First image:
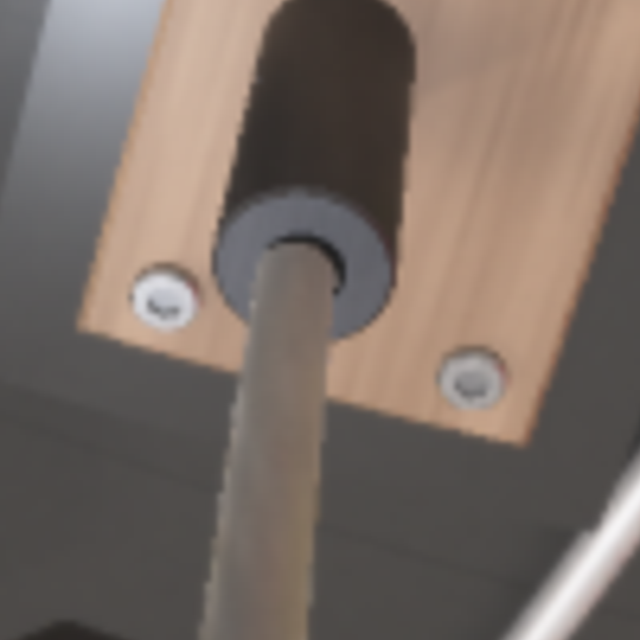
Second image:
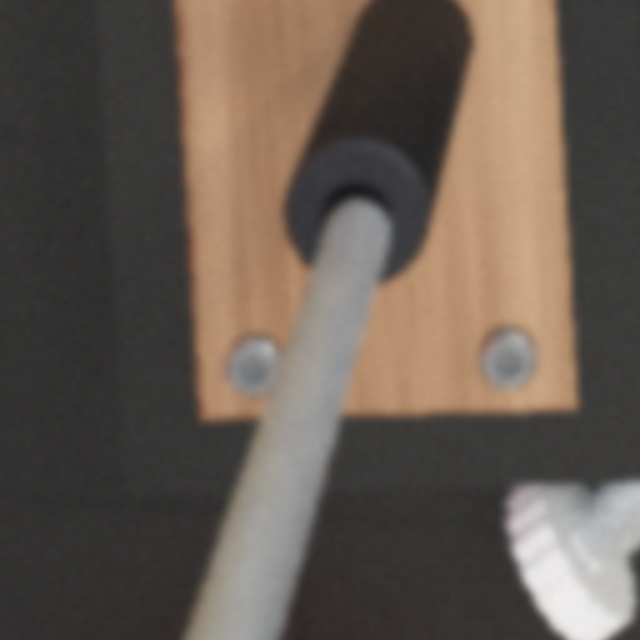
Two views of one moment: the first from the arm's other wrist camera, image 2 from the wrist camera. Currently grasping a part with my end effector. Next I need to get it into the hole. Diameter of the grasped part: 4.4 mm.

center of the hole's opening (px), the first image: (303,270)
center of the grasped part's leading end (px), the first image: (295,276)
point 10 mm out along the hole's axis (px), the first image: (289,359)
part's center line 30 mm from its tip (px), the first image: (262,563)
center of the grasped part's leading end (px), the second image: (358,231)
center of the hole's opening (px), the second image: (355,216)
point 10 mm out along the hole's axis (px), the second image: (330,294)
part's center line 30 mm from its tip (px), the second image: (260,549)
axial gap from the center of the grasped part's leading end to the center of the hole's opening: 1 mm
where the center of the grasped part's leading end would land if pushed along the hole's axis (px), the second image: (362,220)
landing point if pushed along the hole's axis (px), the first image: (297,264)

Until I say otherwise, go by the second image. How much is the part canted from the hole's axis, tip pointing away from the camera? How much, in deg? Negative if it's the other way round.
-3

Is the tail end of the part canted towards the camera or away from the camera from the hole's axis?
away

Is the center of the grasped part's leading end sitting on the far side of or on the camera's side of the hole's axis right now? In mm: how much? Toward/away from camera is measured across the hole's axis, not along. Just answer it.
0 mm

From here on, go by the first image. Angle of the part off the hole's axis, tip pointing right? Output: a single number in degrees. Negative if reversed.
-1
